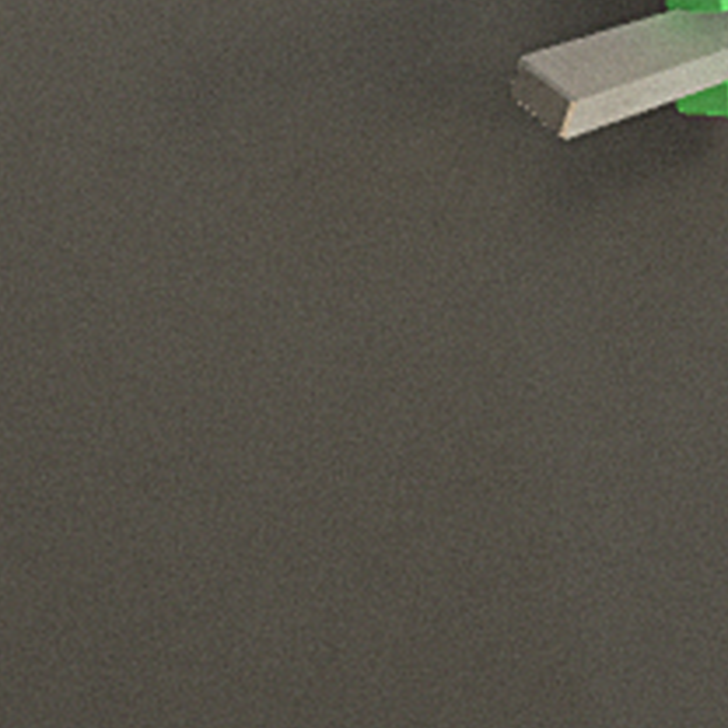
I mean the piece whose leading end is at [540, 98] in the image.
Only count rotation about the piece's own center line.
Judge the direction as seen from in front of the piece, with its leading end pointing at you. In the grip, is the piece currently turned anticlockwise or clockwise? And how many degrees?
29° clockwise
